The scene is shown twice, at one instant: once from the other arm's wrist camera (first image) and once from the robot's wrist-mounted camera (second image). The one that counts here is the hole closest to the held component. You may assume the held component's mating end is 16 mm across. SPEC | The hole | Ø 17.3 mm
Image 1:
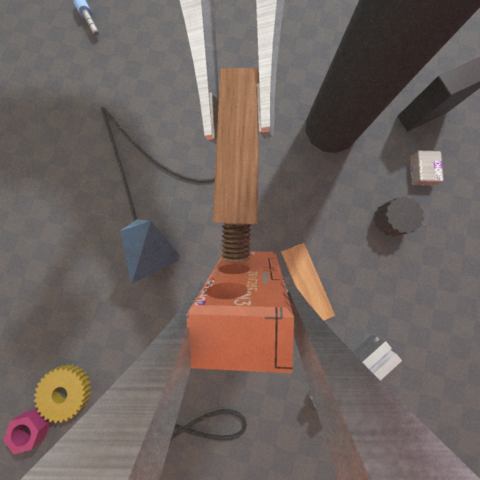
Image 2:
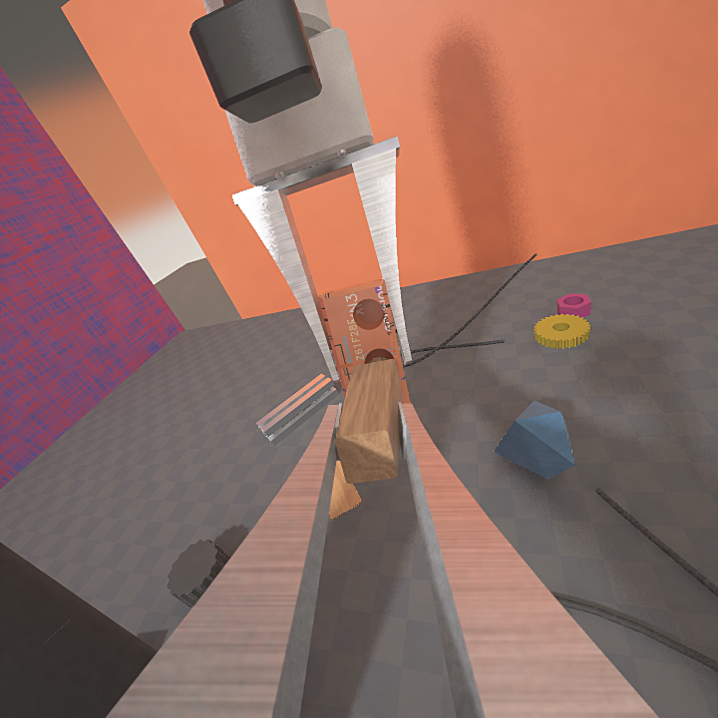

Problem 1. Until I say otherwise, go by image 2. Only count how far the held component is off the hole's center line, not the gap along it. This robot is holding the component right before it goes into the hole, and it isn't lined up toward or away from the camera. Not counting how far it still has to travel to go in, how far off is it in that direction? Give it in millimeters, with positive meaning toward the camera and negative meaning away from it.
-2.6 mm

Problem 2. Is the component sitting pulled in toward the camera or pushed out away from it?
Pushed out away from the camera, 2.6 mm.

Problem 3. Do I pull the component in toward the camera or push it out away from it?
Pull it in toward the camera, 2.6 mm.

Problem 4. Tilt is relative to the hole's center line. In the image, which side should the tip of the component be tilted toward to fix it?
Left
